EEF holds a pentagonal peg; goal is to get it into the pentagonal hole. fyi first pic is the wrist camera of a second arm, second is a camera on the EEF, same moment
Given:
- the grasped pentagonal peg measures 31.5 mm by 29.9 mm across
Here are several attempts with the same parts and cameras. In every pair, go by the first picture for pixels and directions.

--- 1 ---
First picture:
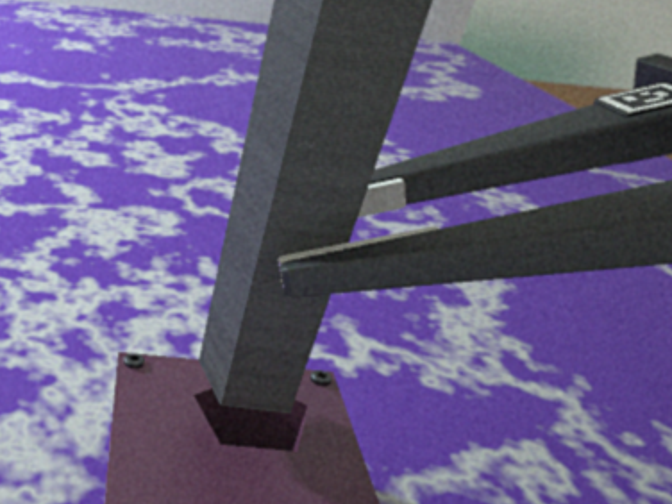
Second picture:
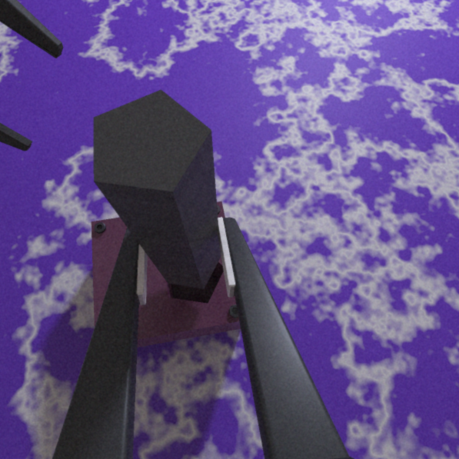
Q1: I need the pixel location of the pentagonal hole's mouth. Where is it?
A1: (252,412)

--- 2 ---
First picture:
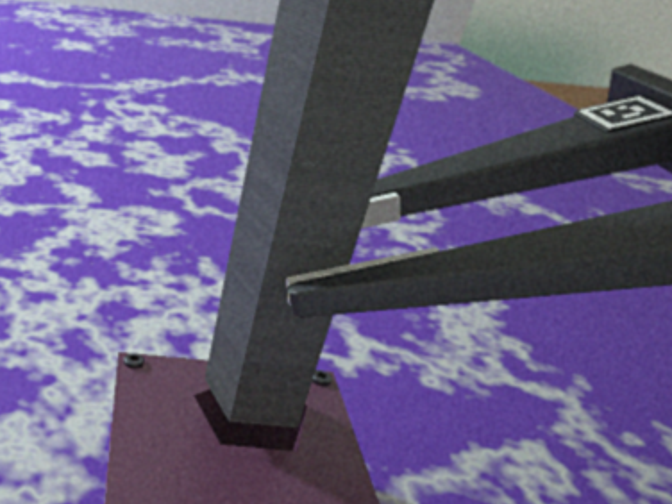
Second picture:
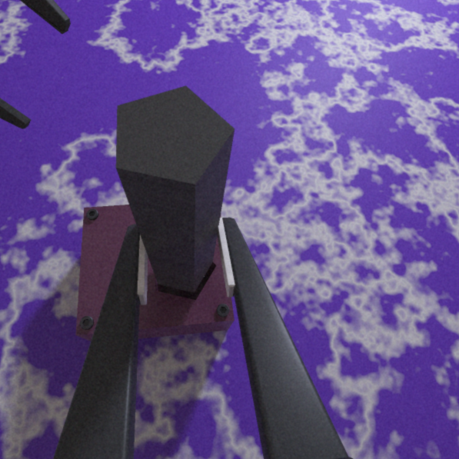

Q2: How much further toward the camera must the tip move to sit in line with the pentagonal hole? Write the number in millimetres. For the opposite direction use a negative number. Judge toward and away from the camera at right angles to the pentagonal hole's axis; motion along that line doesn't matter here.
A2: 0.0

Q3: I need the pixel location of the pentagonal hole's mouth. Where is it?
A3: (252,412)

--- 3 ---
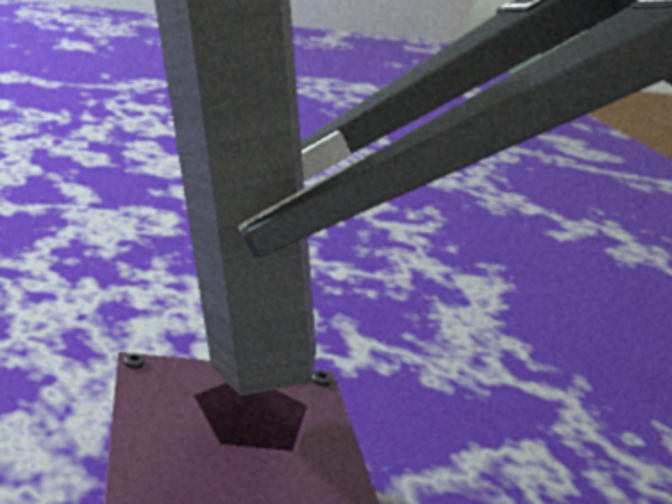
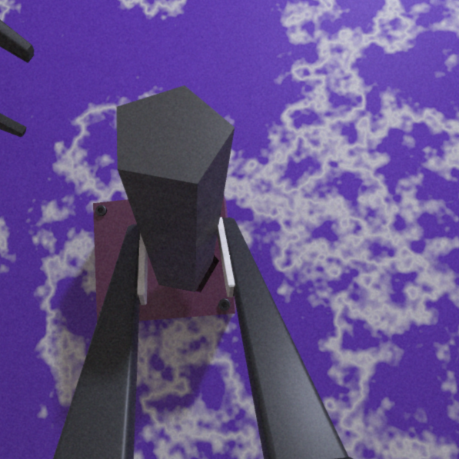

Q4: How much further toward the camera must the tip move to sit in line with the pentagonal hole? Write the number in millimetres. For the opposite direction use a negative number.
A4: 0.3

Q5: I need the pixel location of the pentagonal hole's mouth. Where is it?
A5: (252,412)
